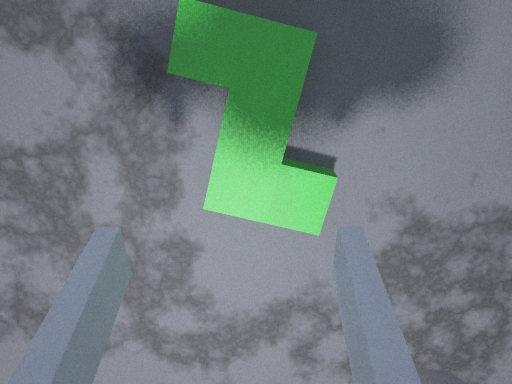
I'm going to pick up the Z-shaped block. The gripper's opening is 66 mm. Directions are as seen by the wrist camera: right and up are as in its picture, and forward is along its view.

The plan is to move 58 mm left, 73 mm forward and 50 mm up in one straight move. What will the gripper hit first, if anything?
The Z-shaped block

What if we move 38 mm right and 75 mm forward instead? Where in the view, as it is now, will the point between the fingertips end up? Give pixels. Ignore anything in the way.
(316, 229)

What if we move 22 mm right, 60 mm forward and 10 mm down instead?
(286, 253)

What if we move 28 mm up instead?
(230, 162)
